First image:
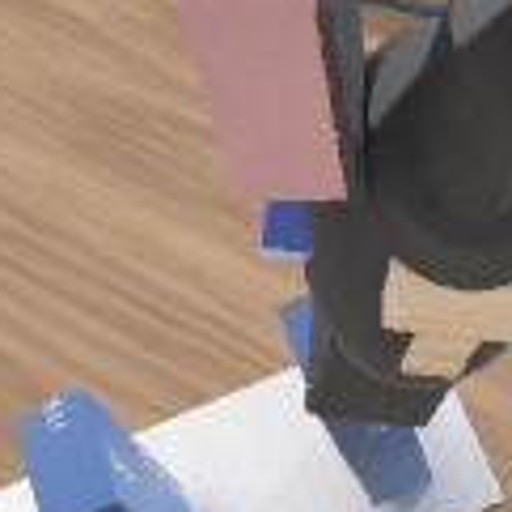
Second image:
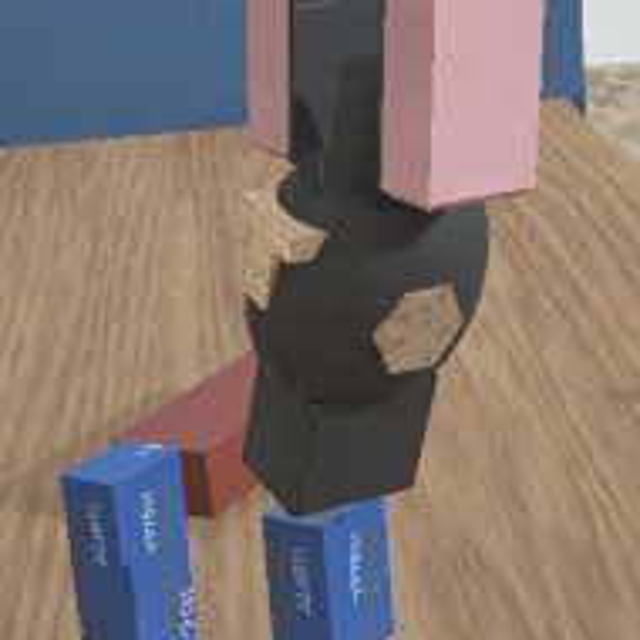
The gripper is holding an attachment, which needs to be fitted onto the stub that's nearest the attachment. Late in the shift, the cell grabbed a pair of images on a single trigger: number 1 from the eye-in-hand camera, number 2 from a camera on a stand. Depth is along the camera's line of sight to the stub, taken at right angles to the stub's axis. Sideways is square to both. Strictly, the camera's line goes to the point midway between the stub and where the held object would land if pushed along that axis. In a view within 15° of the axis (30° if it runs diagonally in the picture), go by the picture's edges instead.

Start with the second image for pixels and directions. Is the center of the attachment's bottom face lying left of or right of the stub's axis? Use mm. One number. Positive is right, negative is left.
1.2
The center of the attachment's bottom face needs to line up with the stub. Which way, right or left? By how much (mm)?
1.2 mm left
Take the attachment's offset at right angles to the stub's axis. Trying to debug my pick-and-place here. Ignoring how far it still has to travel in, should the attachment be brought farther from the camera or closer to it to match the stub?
Farther
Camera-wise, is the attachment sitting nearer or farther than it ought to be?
nearer
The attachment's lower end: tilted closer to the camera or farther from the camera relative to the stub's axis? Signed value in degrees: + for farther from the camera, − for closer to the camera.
15
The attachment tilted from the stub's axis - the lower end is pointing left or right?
left
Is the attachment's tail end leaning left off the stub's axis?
no
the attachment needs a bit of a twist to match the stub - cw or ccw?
ccw
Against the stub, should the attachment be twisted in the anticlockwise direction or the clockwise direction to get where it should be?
anticlockwise
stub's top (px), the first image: x=335, y=344
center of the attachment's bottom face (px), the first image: x=370, y=342
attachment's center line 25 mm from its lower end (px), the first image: x=404, y=270
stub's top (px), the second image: x=323, y=500
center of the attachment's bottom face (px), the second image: x=327, y=473
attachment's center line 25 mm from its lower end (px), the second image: x=349, y=359
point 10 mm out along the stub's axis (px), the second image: x=319, y=450
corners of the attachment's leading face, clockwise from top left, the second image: x=238, y=458, x=359, y=429, x=416, y=488, x=292, y=520
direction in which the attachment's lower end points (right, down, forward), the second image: [-0.14, 0.86, 0.50]
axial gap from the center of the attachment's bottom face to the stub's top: 8.4 mm
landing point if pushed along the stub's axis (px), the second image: x=330, y=516
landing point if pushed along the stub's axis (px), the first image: x=377, y=361
